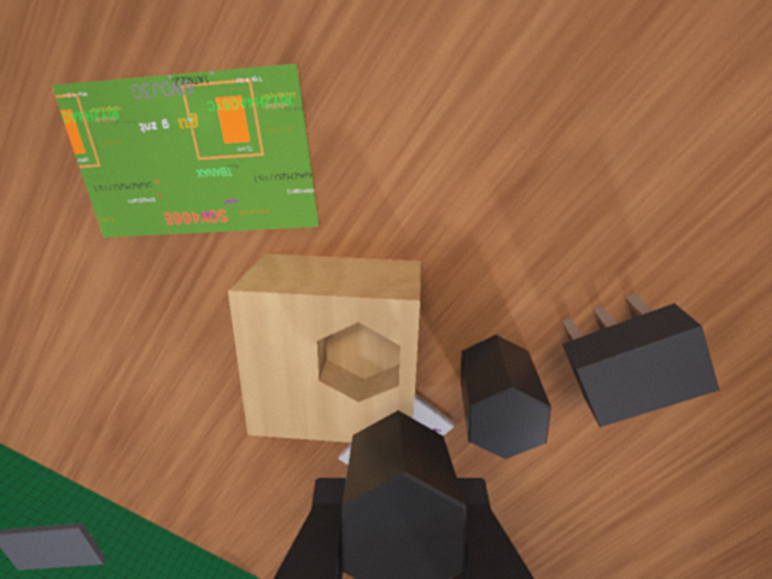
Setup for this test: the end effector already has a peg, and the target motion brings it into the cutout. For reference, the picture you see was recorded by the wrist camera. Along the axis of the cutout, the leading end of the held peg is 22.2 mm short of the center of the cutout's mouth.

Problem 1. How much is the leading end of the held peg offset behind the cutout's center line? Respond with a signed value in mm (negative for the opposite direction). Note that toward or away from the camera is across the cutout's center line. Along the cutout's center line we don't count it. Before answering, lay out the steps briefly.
Leading end at (397, 459), cutout at (358, 363)
Gap along the axis ≈ 22.2 mm
Pushed straight in, it lands at (401, 410)
Its miss has a component of 39.7 px away from the viewer
Scale that way ≈ 2.44 px/mm
Offset = 39.7 / 2.44 = 16.3 mm
Answer: 16.3
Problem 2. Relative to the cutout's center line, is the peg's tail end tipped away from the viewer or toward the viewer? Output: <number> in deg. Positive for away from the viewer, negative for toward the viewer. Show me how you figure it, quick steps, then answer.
If it were straight, the peg would be seen about 45° from end-on
It's seen about 27° from end-on
Its tail end leans 45 - 27 = 18° toward the viewer, so its leading end points away from the viewer
Answer: -18
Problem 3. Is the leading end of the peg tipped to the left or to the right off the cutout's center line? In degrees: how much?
left, 3 degrees
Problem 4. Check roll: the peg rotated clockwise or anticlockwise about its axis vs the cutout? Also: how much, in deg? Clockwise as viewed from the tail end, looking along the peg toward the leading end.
anticlockwise, 1 degree
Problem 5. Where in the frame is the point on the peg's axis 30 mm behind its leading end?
(402, 522)
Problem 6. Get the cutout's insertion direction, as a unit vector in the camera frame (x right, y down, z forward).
[0.08, -0.40, 0.91]
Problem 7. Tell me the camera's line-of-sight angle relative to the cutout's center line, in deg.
34 degrees
